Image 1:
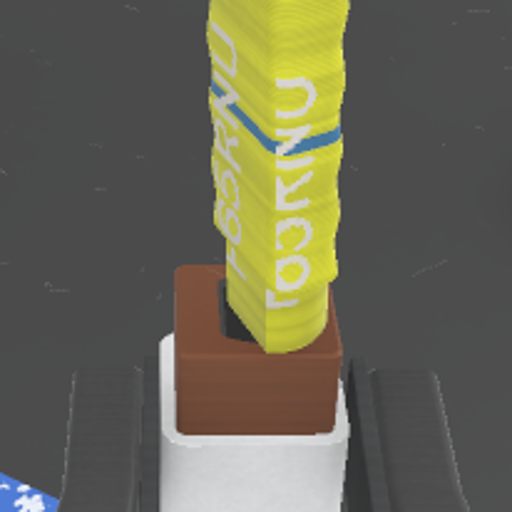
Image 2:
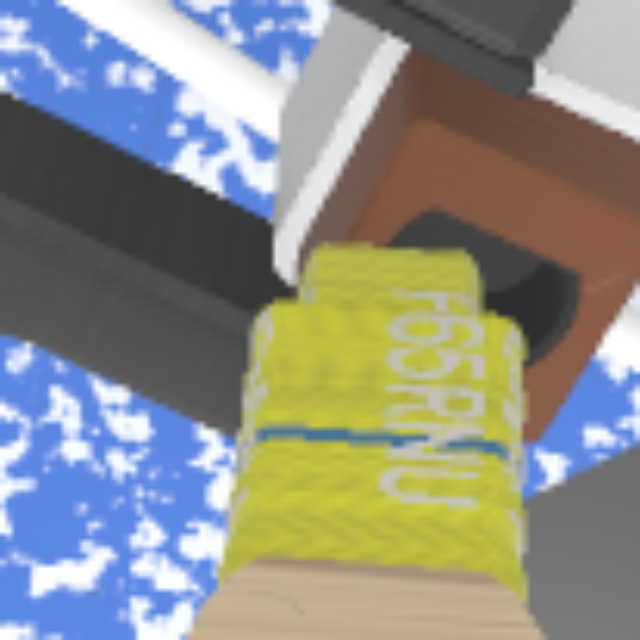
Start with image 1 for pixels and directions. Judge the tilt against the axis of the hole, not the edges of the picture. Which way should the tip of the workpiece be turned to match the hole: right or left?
Left

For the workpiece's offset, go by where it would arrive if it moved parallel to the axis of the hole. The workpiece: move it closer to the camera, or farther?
Farther

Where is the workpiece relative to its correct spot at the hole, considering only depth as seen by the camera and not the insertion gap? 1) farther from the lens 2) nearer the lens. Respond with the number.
2

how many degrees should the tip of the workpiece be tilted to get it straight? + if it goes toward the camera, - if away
+4°

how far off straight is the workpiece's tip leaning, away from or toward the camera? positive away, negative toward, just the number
+4°

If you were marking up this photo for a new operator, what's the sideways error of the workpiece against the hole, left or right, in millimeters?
Right, 2 mm

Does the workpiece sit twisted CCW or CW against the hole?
It sits twisted 23° CCW.

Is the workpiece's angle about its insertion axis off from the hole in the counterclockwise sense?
Yes.

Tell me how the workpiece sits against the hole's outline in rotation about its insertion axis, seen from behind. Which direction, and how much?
Counterclockwise, 23 degrees
